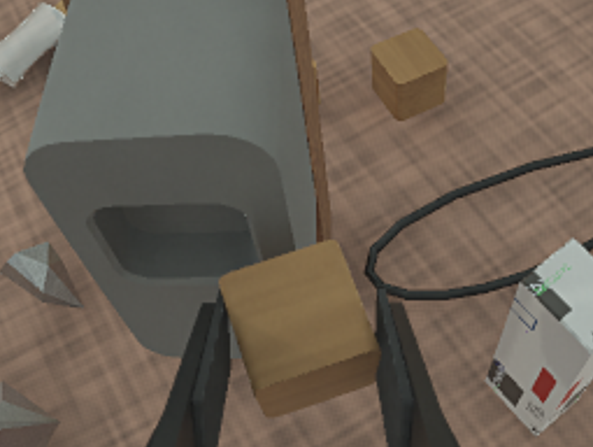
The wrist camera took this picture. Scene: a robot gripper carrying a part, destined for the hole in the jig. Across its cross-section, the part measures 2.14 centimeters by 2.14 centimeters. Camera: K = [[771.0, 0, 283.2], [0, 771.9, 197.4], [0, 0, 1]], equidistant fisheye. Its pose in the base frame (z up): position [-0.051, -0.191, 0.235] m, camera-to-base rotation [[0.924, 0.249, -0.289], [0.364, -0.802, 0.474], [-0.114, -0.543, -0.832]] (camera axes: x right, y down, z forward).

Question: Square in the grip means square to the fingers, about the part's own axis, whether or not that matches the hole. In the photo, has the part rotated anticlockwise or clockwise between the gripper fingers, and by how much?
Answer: It has rotated 4° anticlockwise between the fingers.

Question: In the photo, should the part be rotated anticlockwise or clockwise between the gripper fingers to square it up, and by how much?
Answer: It should be rotated 4° clockwise between the fingers.

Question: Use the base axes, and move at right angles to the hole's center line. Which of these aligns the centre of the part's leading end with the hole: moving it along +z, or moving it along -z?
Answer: +z

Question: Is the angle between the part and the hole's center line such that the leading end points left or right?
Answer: Left

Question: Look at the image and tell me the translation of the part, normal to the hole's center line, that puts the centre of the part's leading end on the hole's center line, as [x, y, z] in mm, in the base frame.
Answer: [-18.4, -6.6, 1.7]

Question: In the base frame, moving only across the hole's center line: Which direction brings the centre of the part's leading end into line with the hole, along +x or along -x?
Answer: -x

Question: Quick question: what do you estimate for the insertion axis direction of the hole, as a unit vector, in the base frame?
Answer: [-0.34, 0.94, 0.00]

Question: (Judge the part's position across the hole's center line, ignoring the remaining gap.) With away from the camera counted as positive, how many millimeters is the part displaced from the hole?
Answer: -2.4 mm

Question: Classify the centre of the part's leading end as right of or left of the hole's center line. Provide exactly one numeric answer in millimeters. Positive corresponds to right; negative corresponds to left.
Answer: 19.5

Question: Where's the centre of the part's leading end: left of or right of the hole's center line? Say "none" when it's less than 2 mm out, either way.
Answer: Right
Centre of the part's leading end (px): [283, 281]
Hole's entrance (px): [178, 248]
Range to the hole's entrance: 14.3 cm
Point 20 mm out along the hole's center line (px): [167, 349]
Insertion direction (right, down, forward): [0.03, -0.84, 0.54]
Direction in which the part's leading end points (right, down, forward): [-0.30, -0.82, 0.48]
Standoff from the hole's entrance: 6.3 mm
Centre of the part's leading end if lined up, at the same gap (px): [175, 279]
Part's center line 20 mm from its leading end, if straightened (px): [279, 387]
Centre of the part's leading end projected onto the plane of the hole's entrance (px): [284, 250]
